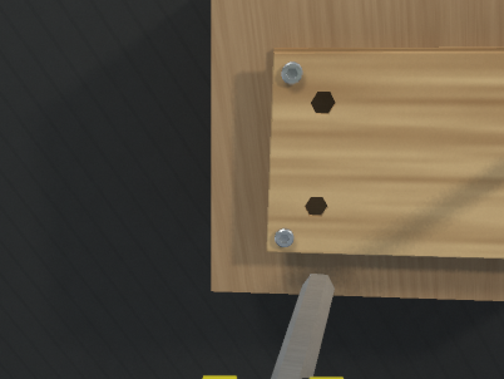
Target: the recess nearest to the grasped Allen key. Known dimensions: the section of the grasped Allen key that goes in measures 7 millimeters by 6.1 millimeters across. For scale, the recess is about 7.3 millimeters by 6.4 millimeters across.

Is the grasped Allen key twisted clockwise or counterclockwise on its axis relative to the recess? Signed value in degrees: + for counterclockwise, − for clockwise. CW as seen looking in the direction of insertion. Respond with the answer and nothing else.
-1
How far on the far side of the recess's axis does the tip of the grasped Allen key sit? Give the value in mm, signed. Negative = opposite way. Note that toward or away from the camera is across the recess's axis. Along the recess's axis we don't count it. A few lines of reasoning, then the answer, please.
Tip at (318, 286), recess at (316, 207)
Gap along the axis ≈ 75.0 mm
Pushed straight in, it lands at (310, 189)
Its miss has a component of 17.7 px to the near side
Scale that way ≈ 3.16 px/mm
Offset = 17.7 / 3.16 = 5.6 mm
=> -5.6
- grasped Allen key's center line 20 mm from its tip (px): (306, 326)
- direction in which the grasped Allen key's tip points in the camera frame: [0.26, -0.47, 0.84]
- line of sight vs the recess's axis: 17°
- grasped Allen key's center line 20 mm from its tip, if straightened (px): (322, 326)
